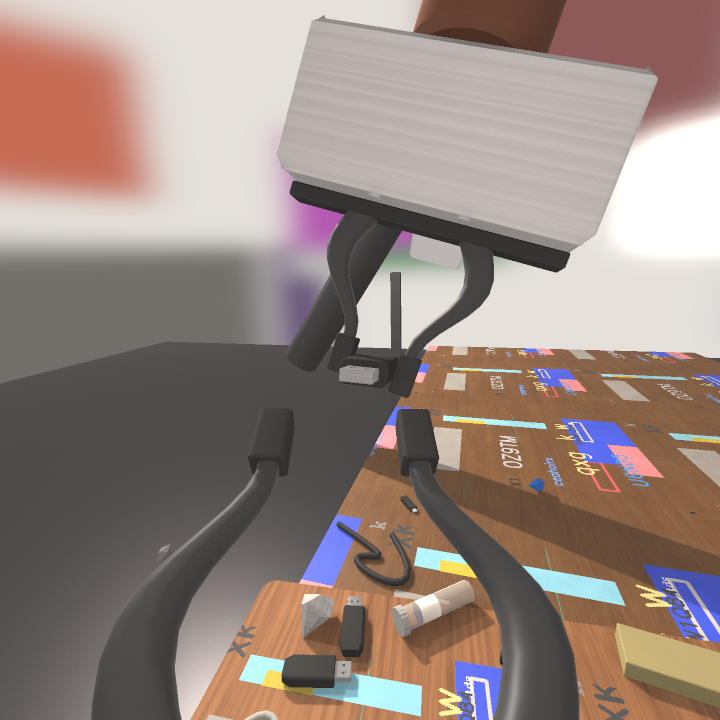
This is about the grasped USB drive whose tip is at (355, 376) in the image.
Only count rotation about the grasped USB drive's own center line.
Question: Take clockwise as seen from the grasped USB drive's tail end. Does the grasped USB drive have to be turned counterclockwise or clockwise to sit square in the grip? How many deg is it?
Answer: counterclockwise, 14 deg
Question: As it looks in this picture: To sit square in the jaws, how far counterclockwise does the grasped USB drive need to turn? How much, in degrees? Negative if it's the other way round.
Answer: -14
